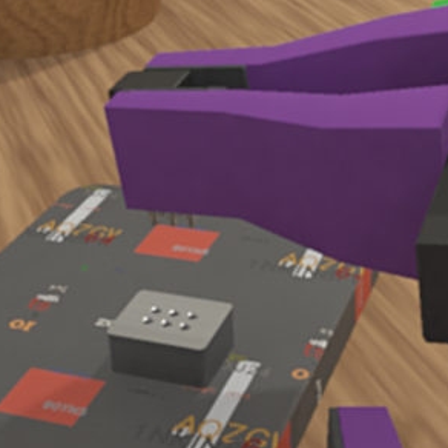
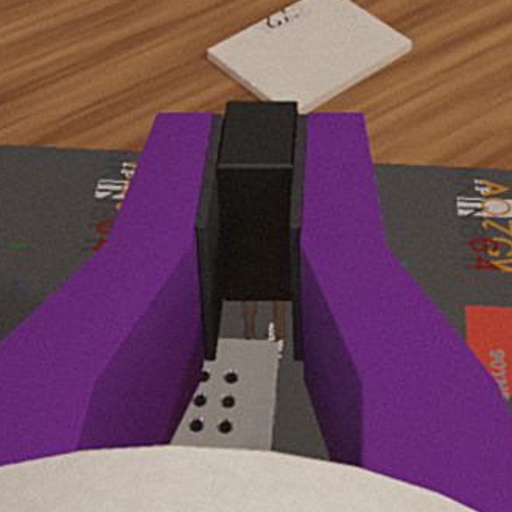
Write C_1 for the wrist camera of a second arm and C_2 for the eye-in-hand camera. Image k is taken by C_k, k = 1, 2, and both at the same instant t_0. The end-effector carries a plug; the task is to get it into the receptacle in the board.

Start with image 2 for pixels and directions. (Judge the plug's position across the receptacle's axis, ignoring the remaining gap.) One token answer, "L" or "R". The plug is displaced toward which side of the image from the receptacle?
R

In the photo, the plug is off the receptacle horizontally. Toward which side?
The right side

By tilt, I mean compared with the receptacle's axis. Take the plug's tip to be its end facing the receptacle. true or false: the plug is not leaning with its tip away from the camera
true

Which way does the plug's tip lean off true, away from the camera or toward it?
Toward

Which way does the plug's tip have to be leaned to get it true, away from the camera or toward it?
Away

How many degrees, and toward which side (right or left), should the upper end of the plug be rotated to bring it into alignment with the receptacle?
2° to the right
